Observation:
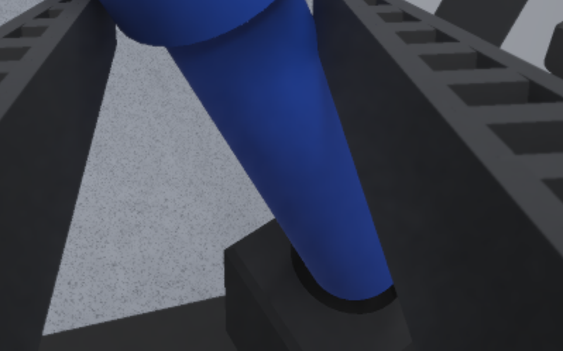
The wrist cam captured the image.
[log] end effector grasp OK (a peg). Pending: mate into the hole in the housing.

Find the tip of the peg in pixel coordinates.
x=355, y=244

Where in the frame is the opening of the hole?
x=348, y=252

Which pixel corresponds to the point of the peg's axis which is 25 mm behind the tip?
x=330, y=196

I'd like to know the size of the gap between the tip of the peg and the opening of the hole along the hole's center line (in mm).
7.7 mm

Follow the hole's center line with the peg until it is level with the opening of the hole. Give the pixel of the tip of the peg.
x=353, y=259

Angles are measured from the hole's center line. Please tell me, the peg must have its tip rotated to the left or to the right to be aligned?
To the left.

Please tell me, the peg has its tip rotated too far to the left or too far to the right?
Too far to the right.

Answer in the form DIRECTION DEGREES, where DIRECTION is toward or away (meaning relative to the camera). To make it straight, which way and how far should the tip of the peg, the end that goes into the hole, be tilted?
toward 8.6

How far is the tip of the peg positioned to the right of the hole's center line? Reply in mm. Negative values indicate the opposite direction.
1.5

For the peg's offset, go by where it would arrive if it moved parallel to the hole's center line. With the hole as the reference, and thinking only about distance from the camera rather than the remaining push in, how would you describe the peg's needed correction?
Further from the camera

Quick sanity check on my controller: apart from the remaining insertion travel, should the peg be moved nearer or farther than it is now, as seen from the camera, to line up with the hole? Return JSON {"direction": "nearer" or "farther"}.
{"direction": "farther"}
